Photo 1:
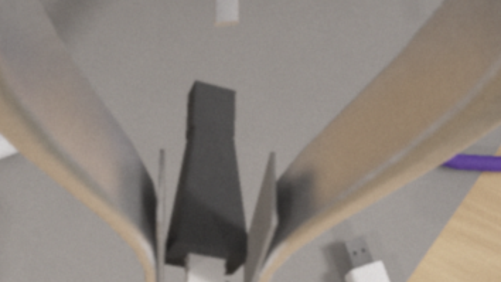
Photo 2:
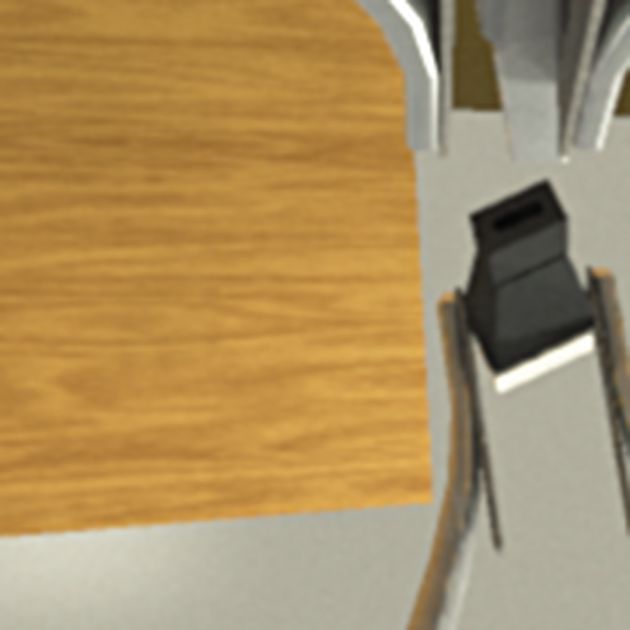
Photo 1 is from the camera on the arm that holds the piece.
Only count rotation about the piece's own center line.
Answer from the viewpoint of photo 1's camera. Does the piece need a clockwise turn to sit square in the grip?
No
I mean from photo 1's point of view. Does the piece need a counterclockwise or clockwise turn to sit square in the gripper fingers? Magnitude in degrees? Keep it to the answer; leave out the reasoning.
Counterclockwise, 17°
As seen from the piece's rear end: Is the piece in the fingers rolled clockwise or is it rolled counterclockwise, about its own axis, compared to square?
Clockwise
